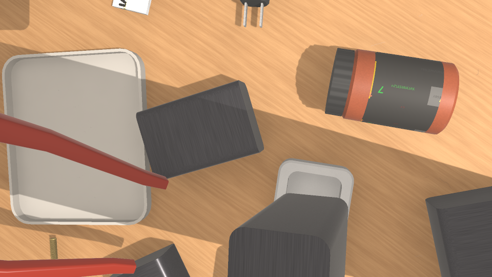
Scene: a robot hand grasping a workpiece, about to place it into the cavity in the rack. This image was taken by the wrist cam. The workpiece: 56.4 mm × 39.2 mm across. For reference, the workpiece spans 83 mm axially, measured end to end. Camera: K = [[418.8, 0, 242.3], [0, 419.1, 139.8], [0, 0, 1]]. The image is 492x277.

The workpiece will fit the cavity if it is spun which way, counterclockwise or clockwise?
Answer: clockwise
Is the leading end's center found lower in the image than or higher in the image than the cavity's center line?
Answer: higher
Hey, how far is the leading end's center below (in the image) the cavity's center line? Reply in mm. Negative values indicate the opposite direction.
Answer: -1
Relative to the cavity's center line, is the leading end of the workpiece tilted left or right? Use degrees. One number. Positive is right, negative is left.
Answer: 9.3
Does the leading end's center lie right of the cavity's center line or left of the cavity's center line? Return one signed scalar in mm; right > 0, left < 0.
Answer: 0
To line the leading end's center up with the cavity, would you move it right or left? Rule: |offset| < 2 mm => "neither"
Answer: neither
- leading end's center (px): (310, 244)
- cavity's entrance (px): (310, 211)
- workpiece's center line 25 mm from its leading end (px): (302, 257)
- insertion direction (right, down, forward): [0.16, -0.06, 0.99]
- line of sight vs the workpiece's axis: 18.5 degrees
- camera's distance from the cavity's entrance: 33.4 cm
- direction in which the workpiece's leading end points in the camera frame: [0.32, -0.04, 0.95]
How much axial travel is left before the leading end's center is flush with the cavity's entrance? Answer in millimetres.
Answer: Can't tell exactly from nearly end-on: probably 76 to 110 mm. A side view would settle it.
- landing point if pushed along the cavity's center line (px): (310, 209)
